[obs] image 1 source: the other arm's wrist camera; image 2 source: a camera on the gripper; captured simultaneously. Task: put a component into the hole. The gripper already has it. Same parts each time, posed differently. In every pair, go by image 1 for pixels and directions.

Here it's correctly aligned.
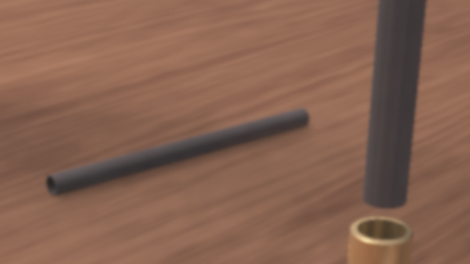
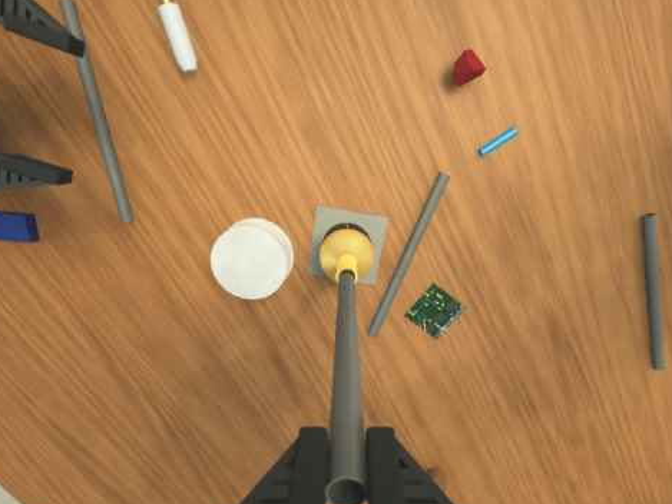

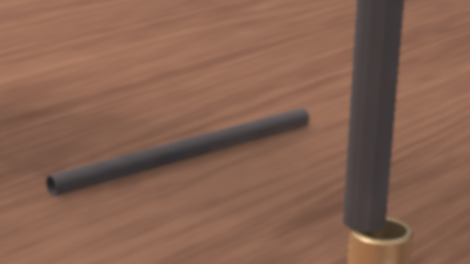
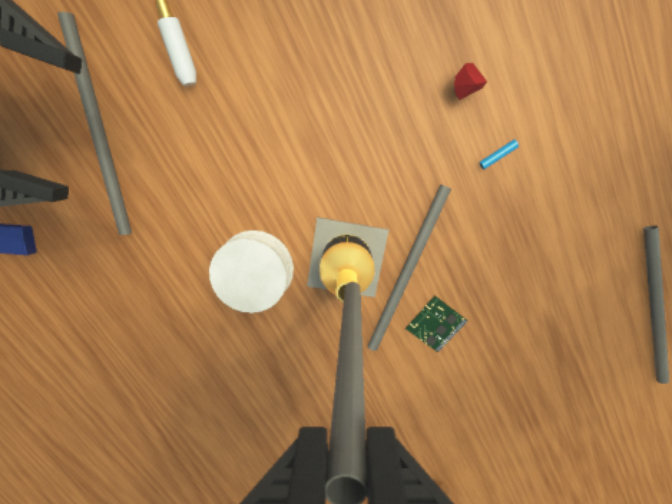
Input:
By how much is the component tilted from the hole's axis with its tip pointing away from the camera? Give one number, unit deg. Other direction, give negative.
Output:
2
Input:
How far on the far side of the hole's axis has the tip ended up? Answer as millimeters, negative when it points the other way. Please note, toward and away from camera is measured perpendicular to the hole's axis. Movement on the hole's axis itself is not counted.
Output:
1.8
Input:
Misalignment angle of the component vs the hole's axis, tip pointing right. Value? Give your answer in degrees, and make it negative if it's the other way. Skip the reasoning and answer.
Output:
0
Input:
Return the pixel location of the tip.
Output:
(364, 221)
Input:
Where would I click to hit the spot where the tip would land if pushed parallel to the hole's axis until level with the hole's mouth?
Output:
(364, 224)

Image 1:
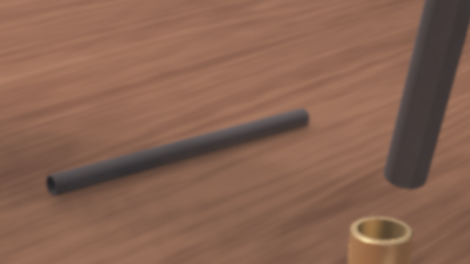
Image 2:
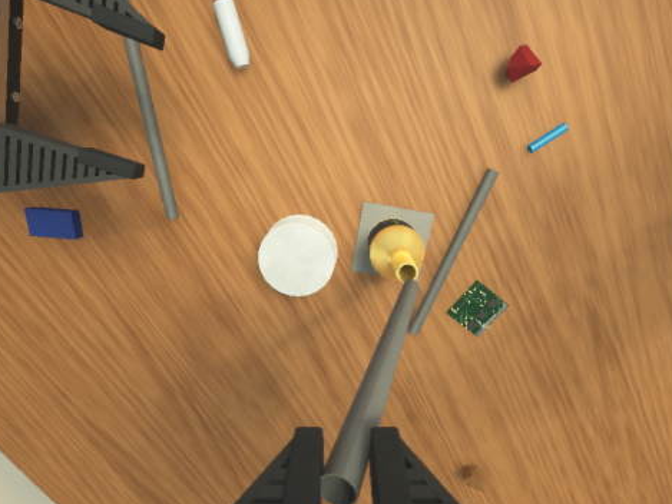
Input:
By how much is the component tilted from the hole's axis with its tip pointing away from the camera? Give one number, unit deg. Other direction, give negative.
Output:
14
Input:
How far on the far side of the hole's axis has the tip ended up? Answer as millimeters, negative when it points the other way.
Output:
3.1
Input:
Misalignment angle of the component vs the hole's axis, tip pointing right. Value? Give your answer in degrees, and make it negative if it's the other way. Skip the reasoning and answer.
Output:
-7
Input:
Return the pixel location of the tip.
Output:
(405, 175)
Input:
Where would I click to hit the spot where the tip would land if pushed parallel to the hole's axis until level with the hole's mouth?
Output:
(400, 225)

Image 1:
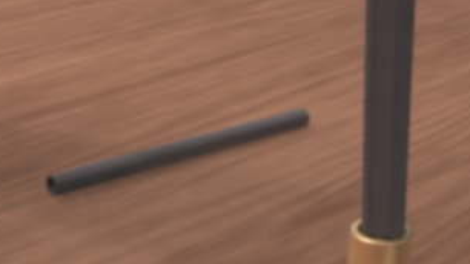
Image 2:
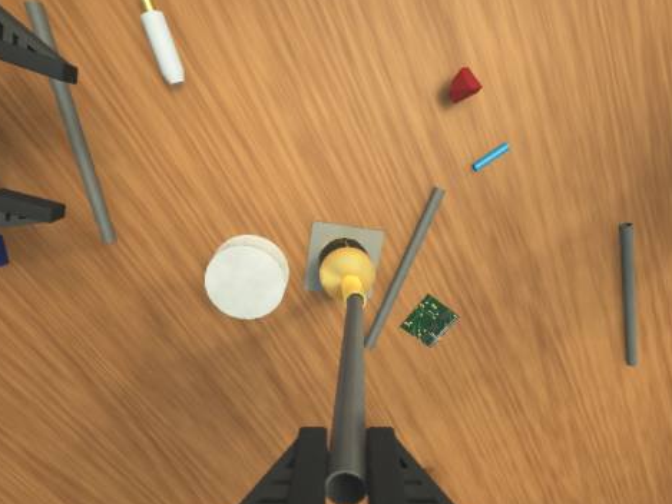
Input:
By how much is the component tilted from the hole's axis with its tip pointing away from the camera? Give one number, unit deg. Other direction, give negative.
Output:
10
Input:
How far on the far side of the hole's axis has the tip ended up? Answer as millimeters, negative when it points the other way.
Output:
-0.4
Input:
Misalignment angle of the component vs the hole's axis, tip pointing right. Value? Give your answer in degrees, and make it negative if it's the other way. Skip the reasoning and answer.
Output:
3
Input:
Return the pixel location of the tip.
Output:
(383, 223)
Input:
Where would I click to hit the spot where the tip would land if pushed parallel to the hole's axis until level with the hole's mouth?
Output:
(382, 230)
